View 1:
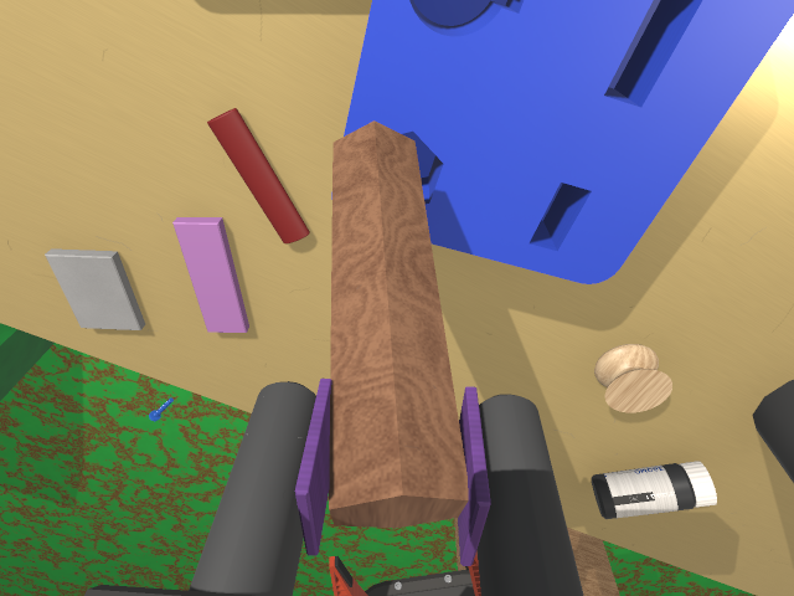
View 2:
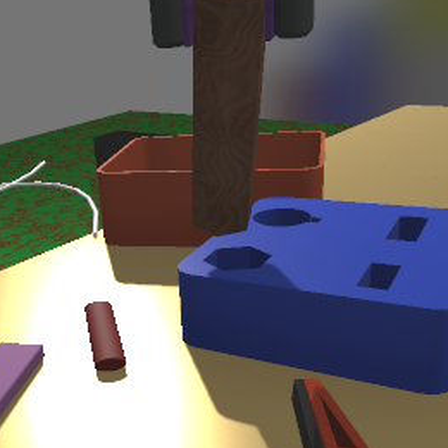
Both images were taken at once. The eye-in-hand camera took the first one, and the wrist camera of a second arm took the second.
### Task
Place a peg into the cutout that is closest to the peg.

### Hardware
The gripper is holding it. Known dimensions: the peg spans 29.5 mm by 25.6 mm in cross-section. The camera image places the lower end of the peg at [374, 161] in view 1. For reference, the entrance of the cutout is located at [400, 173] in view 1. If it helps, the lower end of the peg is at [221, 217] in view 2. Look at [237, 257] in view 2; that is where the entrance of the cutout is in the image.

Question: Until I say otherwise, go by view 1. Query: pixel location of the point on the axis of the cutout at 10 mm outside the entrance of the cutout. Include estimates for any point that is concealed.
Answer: [399, 184]

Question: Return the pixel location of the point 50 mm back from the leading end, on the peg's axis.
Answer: [382, 283]

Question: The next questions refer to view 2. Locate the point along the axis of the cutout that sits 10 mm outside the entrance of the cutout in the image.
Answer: [236, 237]

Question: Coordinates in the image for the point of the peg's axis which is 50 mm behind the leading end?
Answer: [226, 121]

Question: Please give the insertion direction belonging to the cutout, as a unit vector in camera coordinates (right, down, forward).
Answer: [0.09, 0.91, 0.41]

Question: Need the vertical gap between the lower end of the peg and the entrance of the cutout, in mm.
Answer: 15.9 mm

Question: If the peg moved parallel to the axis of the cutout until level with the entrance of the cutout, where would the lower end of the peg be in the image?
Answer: [222, 249]

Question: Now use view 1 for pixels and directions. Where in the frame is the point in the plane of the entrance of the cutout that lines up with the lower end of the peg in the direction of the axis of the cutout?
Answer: [377, 144]

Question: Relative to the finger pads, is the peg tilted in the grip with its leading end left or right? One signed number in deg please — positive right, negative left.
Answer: -7

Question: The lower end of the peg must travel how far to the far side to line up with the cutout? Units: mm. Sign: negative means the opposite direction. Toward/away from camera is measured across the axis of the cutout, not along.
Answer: 9.3

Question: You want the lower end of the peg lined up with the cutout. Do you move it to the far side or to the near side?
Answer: far side

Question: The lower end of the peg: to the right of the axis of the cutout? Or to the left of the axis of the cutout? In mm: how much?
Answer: left, 9.5 mm

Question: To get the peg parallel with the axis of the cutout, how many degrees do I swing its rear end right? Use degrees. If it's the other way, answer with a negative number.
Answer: -9

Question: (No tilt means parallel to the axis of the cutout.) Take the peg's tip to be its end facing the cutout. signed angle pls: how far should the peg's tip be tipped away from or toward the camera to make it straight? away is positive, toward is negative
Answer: +17°

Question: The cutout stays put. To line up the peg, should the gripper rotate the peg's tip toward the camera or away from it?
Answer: Rotate the tip 17° away from the camera.

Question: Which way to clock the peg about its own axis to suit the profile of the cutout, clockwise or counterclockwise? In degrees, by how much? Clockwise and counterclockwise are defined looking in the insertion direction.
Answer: clockwise, 14°
